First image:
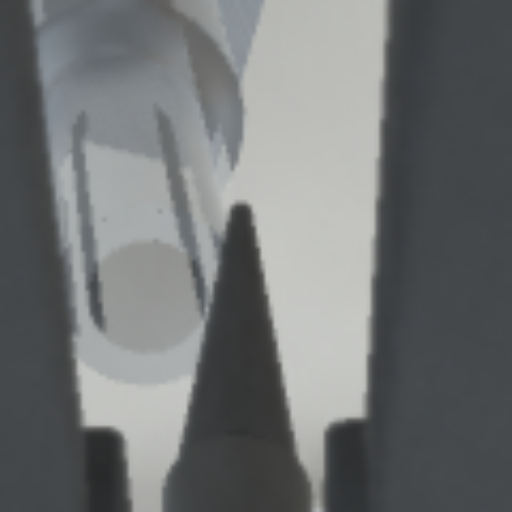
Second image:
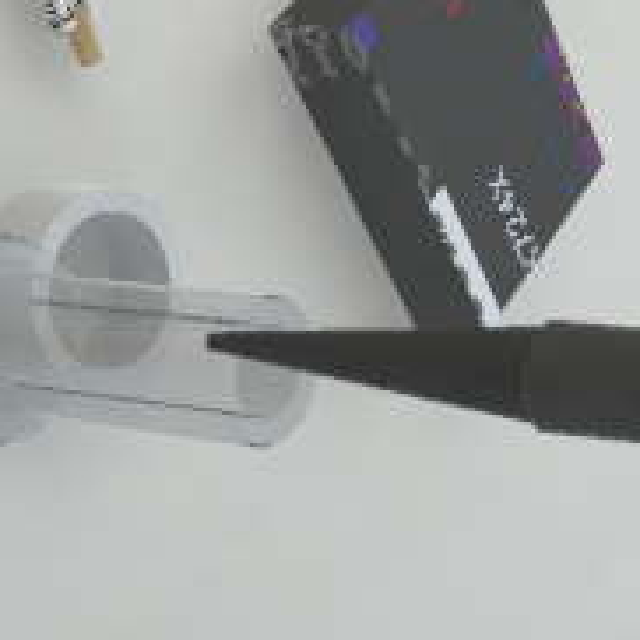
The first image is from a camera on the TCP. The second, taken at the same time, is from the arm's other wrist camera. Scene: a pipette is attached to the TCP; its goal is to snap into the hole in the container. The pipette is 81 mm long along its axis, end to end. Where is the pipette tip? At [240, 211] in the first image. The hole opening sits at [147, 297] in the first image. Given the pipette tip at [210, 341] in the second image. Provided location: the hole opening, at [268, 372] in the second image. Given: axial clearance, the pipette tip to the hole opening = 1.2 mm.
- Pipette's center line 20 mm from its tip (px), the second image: [405, 361]

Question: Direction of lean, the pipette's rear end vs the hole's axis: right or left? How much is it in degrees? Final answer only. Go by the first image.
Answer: 8° left

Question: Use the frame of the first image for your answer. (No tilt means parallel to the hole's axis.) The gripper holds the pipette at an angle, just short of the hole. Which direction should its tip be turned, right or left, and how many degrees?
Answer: Left, 8 degrees

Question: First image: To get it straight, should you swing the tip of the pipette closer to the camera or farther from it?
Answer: farther

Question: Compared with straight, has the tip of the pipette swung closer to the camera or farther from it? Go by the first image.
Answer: closer

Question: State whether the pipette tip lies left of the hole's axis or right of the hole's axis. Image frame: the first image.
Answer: Right
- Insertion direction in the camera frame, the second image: [-0.87, -0.09, 0.48]
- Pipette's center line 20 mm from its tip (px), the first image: [239, 370]
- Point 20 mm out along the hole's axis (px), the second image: [433, 391]
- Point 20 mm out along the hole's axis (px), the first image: [166, 414]
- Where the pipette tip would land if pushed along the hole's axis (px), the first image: [239, 205]
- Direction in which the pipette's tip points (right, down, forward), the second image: [-0.95, -0.09, 0.29]
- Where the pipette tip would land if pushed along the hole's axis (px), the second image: [200, 339]

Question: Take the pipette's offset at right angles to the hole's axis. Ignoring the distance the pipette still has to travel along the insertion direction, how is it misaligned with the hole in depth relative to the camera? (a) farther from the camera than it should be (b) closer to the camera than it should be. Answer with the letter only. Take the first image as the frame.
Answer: b
